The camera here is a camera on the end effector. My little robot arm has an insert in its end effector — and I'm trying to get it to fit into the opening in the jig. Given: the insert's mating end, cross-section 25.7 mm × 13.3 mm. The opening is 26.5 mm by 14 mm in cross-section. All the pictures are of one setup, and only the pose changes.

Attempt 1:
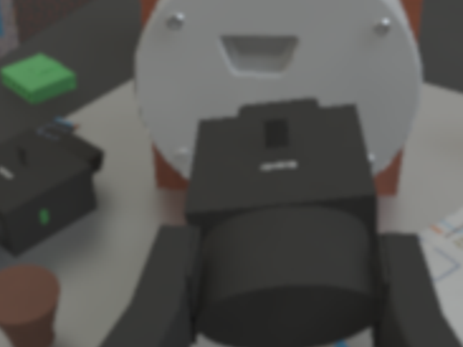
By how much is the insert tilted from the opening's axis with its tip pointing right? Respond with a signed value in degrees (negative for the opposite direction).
-3
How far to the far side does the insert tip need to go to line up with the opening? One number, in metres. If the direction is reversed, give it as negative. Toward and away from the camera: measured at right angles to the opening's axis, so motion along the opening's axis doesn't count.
-0.011
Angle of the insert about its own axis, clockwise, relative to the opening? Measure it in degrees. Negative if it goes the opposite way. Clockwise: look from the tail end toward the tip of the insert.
-7
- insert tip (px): (280, 117)

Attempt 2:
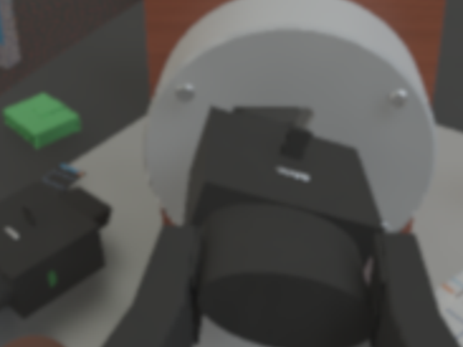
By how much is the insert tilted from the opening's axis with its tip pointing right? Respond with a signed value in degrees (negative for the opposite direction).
-5
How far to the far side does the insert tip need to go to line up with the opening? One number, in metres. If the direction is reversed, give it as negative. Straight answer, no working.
0.000
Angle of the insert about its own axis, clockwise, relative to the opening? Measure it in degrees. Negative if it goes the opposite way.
18
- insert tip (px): (270, 136)

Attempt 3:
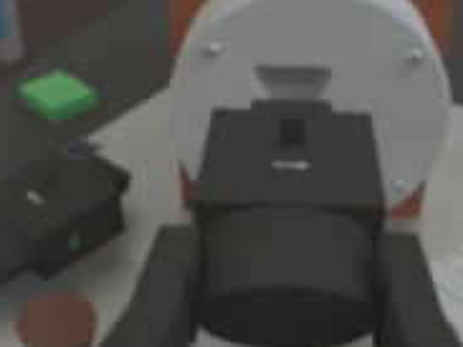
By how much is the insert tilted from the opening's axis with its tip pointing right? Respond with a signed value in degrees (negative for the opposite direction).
0
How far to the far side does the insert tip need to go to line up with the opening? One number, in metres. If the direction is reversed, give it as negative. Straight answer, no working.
0.000
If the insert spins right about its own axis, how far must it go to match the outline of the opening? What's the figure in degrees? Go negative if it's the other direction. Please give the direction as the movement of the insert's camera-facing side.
0
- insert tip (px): (291, 116)

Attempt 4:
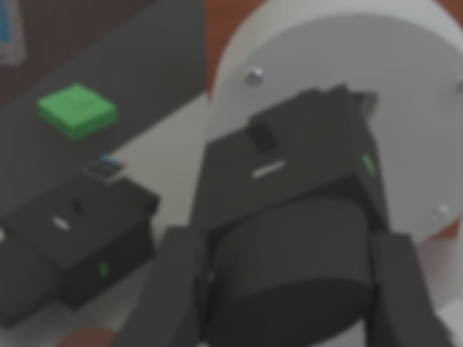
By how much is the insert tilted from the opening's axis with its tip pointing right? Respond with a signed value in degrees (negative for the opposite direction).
0
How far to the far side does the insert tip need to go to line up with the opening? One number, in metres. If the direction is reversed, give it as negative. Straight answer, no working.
0.004
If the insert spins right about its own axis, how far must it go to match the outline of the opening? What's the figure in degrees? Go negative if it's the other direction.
29
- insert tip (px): (291, 116)

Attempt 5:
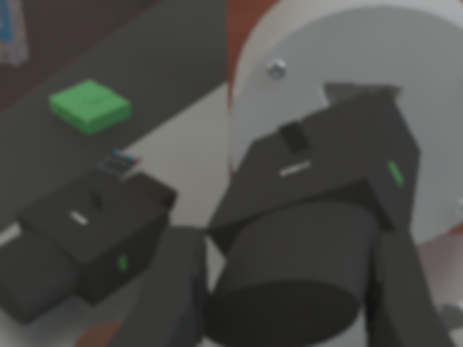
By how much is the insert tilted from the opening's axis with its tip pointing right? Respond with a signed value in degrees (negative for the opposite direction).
12
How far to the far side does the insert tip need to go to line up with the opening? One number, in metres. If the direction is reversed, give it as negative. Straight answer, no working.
0.002
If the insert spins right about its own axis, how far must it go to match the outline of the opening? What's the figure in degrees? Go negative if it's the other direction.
32
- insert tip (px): (343, 119)

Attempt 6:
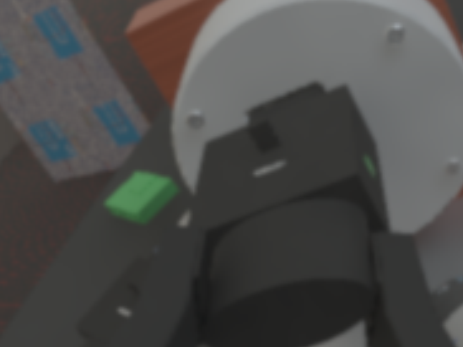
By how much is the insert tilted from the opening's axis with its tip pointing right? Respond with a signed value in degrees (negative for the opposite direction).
0
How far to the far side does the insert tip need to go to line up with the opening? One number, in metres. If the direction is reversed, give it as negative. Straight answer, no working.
0.000
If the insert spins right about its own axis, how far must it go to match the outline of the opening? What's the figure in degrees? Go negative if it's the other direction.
0
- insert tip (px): (291, 116)

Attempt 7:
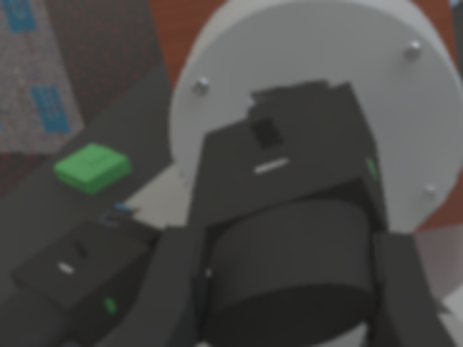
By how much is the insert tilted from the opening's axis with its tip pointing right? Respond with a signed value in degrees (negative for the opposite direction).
-1
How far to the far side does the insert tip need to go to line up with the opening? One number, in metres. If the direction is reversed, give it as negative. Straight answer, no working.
0.002
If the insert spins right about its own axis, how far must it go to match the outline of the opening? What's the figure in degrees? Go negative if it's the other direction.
12
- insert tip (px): (291, 109)

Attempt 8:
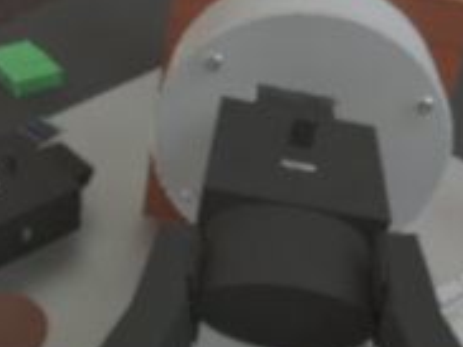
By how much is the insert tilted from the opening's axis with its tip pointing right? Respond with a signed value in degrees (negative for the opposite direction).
0
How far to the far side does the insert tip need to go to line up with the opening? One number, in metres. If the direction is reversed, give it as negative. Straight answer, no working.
0.000
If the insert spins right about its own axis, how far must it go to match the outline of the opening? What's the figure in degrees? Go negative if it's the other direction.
0
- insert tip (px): (291, 116)
